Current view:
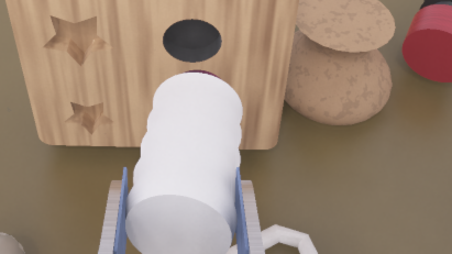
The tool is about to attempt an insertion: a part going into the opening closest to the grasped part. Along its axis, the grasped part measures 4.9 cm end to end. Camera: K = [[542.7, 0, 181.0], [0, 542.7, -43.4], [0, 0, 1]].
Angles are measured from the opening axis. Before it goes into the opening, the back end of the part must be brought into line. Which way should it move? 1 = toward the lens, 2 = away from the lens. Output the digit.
2
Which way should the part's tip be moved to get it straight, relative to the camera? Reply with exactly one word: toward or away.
toward
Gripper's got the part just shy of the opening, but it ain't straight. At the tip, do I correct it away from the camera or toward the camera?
Toward
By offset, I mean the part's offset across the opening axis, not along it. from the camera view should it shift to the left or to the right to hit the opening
to the left
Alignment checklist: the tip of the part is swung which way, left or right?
right
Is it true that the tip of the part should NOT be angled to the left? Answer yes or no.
no
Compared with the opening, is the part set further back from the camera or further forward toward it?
Further back
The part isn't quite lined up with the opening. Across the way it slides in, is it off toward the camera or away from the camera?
away
